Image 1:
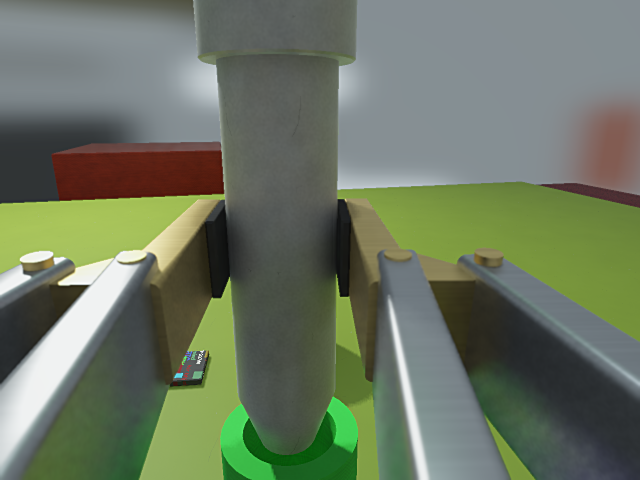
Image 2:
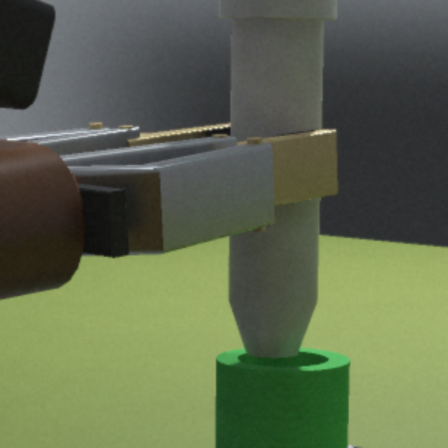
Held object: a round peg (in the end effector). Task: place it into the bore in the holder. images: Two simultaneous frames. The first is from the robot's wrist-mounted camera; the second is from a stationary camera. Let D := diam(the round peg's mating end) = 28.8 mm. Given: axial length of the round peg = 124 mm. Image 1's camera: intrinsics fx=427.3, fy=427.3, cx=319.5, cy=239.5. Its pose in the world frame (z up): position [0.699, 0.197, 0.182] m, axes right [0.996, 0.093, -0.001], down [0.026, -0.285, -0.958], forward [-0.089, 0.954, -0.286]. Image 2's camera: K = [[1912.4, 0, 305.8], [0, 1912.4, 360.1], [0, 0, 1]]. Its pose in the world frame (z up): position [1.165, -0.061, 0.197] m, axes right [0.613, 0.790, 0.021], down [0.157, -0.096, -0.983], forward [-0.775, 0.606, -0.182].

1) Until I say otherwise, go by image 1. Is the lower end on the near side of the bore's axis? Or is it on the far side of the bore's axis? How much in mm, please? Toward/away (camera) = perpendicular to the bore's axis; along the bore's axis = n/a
Near side, 5 mm
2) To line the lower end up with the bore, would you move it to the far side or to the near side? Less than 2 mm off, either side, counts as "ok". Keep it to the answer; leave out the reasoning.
Far side
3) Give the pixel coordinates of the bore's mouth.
[289, 429]
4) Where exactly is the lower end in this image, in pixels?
[288, 434]
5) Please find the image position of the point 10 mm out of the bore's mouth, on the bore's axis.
[289, 402]
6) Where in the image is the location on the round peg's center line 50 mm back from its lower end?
[284, 283]
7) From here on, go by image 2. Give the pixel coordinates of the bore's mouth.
[283, 358]
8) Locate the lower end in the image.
[272, 353]
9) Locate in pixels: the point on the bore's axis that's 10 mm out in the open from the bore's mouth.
[283, 328]
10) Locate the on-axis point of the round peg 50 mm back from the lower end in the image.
[274, 198]
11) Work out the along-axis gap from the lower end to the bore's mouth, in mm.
2 mm
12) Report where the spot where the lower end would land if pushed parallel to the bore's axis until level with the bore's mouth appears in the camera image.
[271, 360]
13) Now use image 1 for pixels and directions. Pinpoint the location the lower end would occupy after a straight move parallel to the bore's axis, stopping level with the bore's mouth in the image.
[288, 440]
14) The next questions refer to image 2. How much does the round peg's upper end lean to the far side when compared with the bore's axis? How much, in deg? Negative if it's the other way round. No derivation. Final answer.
0
